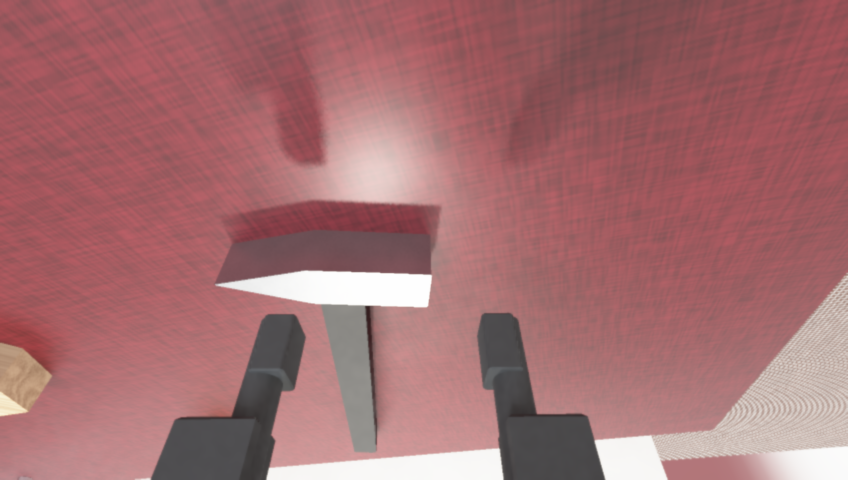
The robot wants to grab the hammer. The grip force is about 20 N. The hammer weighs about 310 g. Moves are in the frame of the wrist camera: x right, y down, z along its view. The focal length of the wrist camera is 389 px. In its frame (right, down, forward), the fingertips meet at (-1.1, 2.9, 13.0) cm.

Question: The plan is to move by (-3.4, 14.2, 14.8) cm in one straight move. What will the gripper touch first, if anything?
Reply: Nothing
